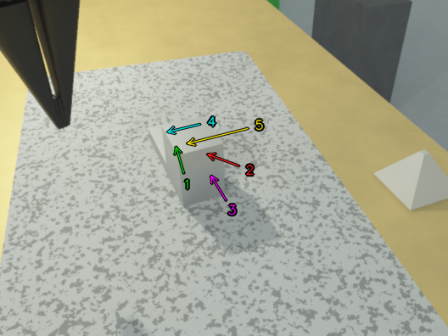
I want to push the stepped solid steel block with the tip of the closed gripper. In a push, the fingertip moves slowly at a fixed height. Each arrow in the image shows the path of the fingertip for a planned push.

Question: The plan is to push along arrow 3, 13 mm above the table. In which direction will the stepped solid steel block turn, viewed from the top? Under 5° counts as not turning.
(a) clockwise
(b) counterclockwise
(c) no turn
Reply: b
